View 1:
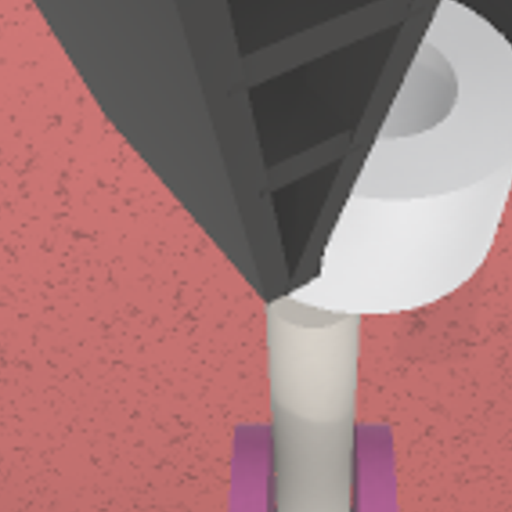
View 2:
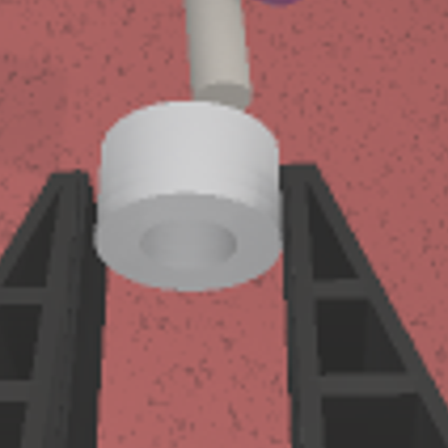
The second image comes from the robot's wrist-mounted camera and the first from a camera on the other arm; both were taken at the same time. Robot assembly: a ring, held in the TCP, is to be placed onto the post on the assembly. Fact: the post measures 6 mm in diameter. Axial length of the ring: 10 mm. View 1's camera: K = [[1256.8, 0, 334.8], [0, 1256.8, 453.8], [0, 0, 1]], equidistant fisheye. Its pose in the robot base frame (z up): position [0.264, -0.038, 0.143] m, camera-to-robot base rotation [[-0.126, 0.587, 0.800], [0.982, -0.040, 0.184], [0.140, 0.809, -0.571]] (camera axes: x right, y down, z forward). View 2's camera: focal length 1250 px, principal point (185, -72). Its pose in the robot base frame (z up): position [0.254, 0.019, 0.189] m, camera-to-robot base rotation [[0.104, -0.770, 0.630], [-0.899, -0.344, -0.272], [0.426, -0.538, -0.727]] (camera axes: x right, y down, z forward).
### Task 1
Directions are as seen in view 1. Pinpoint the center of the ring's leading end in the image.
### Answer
(354, 199)
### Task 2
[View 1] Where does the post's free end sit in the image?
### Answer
(313, 288)
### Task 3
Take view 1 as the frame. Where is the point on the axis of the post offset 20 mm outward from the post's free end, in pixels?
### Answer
(313, 51)
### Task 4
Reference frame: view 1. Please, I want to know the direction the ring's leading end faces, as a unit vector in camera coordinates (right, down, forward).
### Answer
[-0.10, 0.48, 0.87]
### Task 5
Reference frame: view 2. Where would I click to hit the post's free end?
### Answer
(222, 99)
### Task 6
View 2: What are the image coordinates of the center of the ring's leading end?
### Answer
(190, 151)
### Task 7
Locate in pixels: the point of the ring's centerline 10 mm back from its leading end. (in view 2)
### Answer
(188, 242)
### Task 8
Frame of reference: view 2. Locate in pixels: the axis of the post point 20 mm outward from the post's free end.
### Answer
(240, 285)
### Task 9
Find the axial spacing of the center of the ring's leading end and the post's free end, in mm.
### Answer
5 mm
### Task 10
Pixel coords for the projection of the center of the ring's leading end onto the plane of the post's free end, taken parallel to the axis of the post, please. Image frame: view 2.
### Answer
(186, 107)
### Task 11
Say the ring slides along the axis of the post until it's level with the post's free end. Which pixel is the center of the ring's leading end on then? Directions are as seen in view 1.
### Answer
(351, 252)
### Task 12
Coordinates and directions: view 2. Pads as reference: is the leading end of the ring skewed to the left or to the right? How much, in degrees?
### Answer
0°
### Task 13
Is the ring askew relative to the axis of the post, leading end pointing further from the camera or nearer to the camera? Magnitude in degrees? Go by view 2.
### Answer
further, 3°
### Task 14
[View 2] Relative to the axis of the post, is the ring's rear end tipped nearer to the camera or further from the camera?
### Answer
nearer
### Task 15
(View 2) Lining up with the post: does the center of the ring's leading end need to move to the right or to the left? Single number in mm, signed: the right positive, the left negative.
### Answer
+4
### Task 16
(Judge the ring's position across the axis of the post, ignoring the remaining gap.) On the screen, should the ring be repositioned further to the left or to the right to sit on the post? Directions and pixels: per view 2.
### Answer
It should be repositioned further to the right.
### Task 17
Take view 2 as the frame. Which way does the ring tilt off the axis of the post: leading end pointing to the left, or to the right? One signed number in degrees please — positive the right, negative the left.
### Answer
+4
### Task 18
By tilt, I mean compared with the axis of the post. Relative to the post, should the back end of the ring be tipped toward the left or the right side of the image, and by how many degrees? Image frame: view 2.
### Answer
Toward the right side, 4 degrees
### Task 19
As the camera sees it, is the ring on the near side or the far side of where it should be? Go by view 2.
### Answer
the far side
